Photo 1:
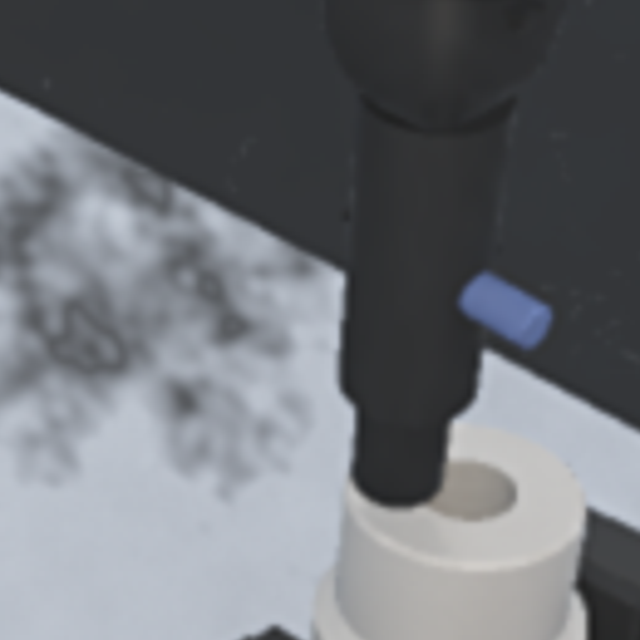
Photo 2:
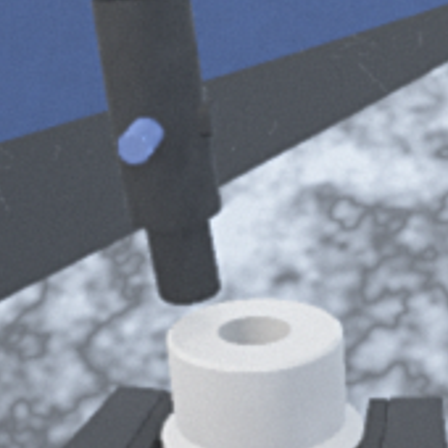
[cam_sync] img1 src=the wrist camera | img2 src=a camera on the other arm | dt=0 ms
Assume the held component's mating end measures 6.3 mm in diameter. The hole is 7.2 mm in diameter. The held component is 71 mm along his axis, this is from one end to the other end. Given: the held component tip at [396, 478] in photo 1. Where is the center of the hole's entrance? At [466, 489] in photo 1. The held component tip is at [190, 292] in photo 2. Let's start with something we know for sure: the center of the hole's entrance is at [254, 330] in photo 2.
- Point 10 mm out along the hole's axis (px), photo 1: [481, 367]
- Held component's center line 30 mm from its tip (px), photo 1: [437, 89]
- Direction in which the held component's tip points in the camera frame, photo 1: [0.01, 0.80, 0.60]
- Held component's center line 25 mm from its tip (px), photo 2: [147, 43]
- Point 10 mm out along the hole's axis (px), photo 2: [247, 233]
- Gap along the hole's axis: 3.3 mm
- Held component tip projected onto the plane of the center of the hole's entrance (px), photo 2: [193, 323]
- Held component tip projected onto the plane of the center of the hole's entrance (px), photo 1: [392, 519]

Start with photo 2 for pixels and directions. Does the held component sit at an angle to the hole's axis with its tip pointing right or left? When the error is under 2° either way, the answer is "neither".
Right

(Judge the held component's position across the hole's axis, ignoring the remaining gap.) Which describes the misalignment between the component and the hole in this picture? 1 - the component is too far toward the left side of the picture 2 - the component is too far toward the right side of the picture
1

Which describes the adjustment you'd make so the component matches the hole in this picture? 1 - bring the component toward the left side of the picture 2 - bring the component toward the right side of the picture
2

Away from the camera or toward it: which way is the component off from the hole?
away

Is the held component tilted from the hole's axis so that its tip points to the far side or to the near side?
Far side

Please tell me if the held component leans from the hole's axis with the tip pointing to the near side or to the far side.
Far side
